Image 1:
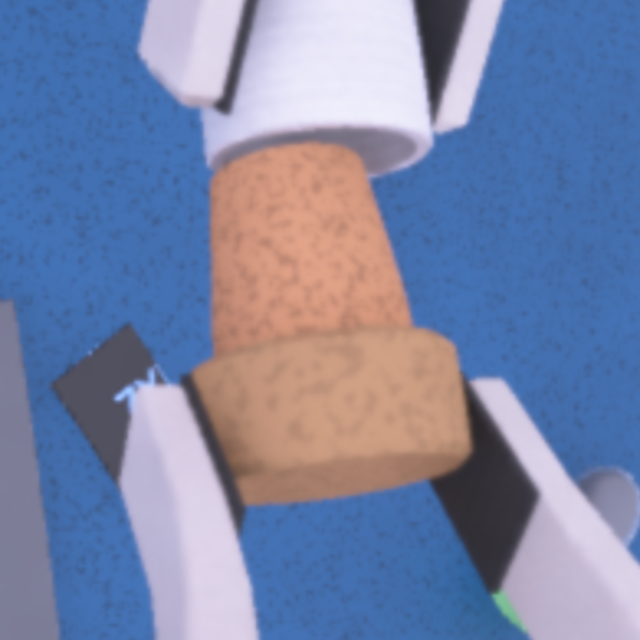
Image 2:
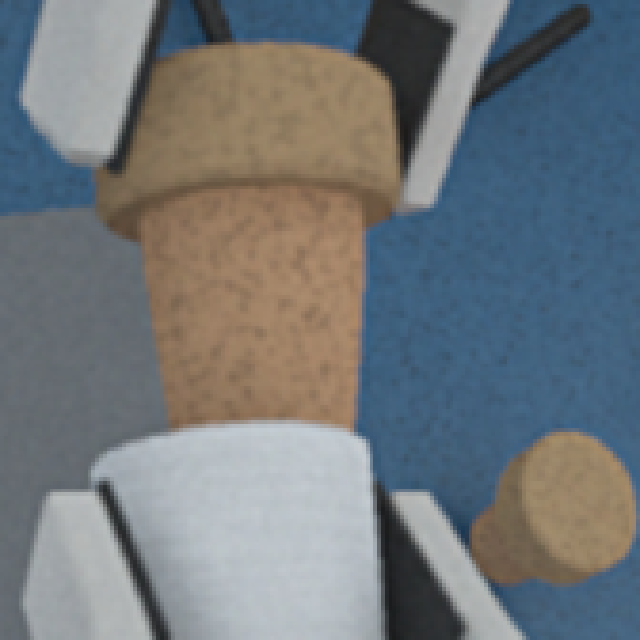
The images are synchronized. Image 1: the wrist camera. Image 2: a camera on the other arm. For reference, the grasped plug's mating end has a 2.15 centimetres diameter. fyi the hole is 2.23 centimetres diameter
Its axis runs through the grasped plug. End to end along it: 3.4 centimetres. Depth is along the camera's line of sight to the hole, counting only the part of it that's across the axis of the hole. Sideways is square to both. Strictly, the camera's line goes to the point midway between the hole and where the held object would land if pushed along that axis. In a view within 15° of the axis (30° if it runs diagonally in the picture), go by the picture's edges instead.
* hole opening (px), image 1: x=320, y=157
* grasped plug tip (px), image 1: x=286, y=176
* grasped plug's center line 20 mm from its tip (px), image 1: x=314, y=351
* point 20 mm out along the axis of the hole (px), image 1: x=336, y=336
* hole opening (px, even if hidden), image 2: x=229, y=458
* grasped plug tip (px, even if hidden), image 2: x=263, y=439
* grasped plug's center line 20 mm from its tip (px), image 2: x=251, y=231
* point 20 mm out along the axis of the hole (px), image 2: x=209, y=254
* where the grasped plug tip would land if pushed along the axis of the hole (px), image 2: x=265, y=461
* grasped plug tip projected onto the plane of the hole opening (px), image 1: x=284, y=157

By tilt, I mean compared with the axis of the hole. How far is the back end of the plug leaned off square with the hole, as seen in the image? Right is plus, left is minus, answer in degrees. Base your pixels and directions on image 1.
5°

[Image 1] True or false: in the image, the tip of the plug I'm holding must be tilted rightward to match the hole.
True

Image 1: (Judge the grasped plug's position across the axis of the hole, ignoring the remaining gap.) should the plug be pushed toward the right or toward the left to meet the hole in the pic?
toward the right

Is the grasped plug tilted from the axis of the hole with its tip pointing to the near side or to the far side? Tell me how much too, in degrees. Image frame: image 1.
far side, 7°

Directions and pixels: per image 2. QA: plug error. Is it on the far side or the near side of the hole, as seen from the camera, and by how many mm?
Far side, 2.7 mm

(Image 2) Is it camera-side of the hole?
No.
